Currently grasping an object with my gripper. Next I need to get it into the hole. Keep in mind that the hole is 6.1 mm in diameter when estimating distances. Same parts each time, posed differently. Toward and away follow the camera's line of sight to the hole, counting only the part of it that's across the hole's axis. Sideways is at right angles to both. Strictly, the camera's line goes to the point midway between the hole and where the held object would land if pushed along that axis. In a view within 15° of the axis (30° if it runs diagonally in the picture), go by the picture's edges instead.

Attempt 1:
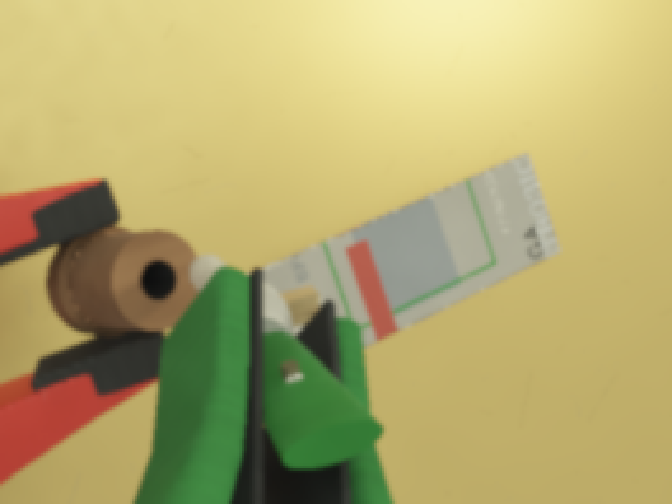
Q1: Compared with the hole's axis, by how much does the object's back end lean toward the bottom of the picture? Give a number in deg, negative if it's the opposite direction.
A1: 16

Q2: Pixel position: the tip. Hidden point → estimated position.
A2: (207,271)

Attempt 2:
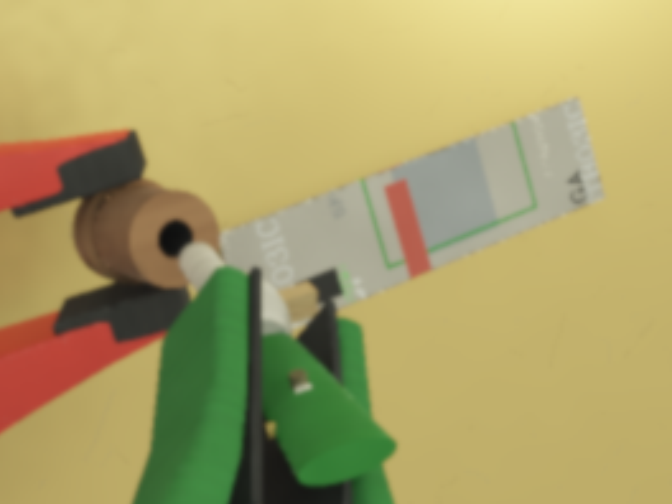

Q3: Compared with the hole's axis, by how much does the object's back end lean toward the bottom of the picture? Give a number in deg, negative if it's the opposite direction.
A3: 15

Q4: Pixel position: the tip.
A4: (196,259)

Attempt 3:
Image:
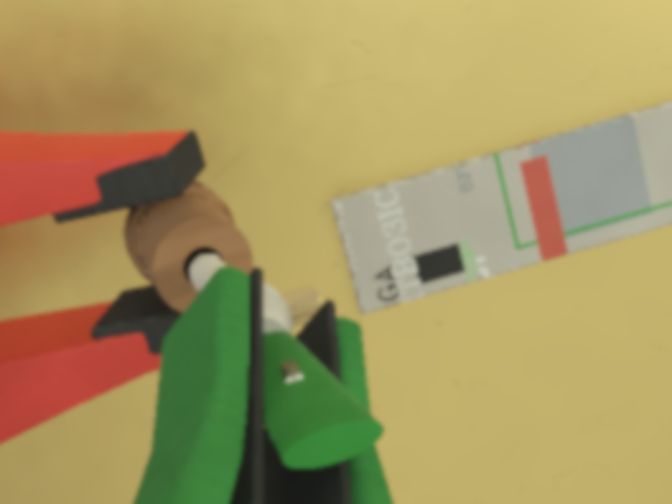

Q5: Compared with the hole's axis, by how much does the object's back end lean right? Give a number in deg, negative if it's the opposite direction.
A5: 0

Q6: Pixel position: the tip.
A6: (207,271)

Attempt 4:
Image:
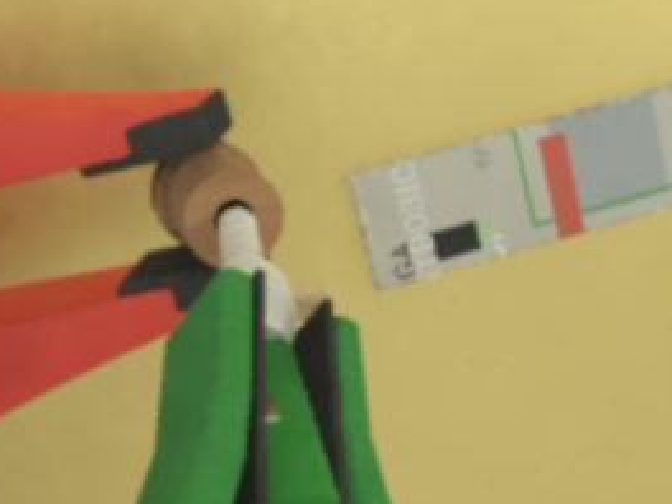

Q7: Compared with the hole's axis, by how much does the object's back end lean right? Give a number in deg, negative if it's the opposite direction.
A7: -8

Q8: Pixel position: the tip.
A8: (236,223)

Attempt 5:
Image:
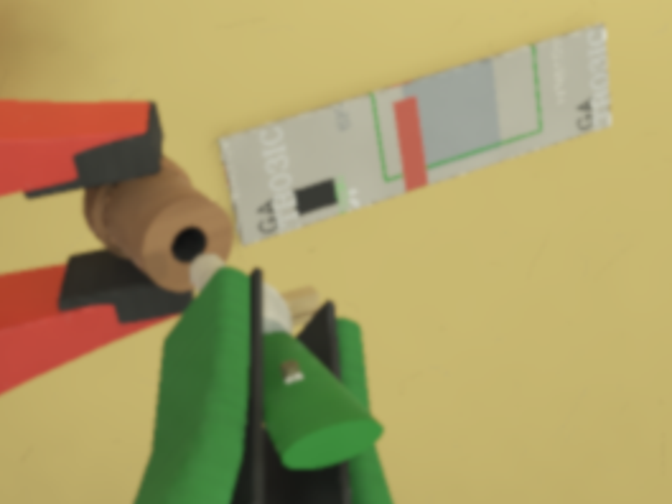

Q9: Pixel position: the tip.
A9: (207,271)

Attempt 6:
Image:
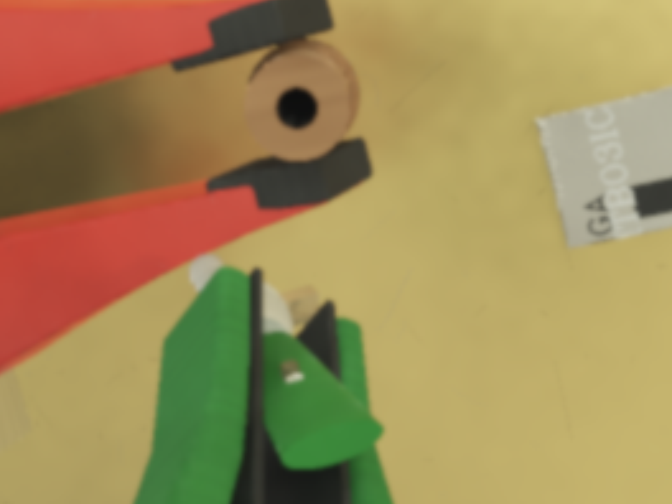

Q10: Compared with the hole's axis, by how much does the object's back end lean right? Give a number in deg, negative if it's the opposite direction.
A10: 19

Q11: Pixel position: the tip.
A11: (207,271)

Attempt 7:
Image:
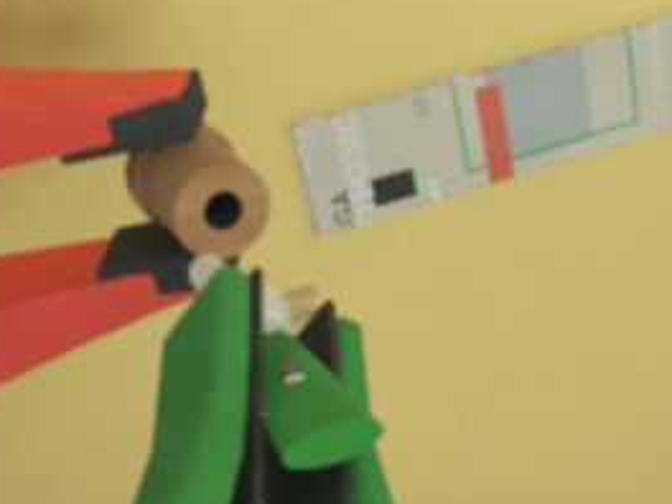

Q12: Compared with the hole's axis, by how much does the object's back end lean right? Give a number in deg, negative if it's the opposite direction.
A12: -7

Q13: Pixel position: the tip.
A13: (207,271)

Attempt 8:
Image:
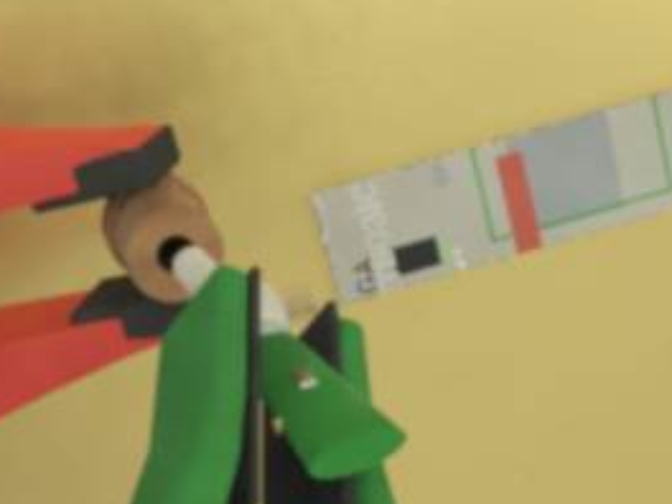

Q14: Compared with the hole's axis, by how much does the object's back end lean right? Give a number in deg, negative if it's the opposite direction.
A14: 5

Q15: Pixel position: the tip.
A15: (190,264)
